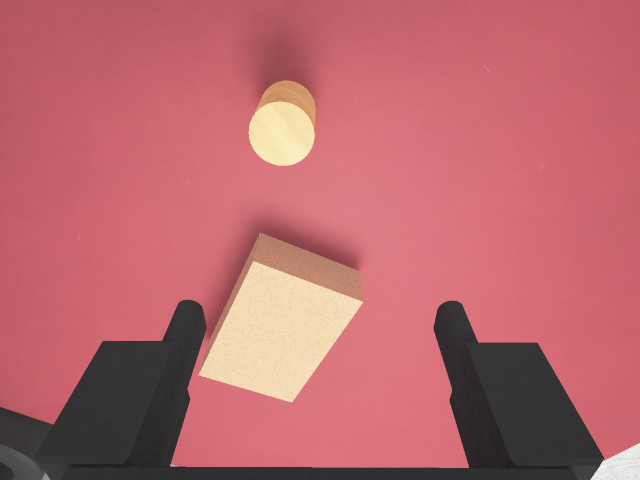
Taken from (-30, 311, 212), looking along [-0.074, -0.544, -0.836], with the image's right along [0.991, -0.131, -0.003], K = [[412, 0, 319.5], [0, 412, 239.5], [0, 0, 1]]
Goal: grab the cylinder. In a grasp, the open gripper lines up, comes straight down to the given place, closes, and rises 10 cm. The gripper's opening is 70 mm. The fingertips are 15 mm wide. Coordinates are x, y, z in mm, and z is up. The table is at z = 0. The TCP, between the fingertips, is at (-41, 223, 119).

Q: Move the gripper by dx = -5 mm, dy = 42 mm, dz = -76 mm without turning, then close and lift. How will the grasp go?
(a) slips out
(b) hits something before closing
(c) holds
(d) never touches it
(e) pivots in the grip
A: d

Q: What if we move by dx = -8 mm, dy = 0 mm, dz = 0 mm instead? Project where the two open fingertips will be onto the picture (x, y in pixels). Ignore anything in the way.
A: (182, 317) and (409, 317)

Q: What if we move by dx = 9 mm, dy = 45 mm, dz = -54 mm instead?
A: (230, 114) and (426, 115)

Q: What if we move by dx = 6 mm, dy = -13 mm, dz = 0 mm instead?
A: (234, 342) and (451, 343)

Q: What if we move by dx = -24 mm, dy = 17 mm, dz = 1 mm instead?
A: (107, 282) and (351, 282)
